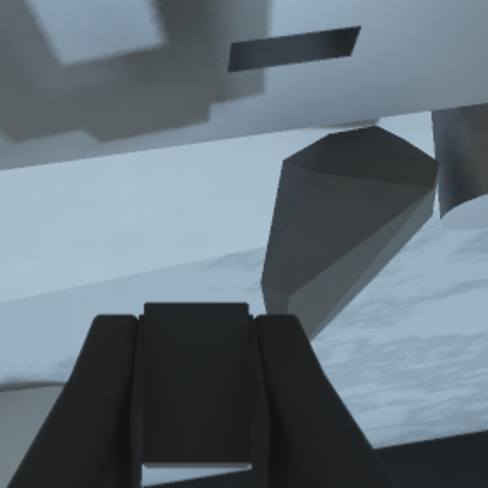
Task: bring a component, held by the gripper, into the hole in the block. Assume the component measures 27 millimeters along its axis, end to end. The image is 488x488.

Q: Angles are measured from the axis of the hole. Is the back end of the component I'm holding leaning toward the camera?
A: No.

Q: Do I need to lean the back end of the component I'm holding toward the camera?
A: Yes.

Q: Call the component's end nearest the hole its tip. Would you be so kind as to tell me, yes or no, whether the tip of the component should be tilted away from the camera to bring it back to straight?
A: Yes

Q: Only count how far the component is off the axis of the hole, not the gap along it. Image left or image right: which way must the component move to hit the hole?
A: Image right

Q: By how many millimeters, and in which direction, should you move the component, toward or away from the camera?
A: 34.9 mm toward the camera

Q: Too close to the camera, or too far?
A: Too far.

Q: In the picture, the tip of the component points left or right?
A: right

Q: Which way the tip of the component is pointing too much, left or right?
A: It points too much to the right.

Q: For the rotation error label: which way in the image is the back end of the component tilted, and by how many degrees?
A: Left, 9°
